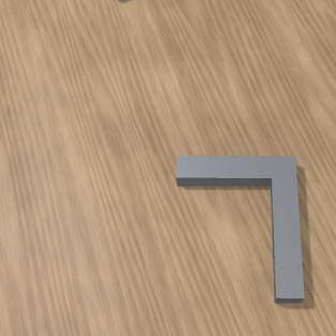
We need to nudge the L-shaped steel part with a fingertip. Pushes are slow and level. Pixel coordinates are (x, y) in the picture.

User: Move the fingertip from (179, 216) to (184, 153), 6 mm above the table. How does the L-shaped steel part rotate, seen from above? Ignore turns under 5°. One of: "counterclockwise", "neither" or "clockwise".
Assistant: clockwise
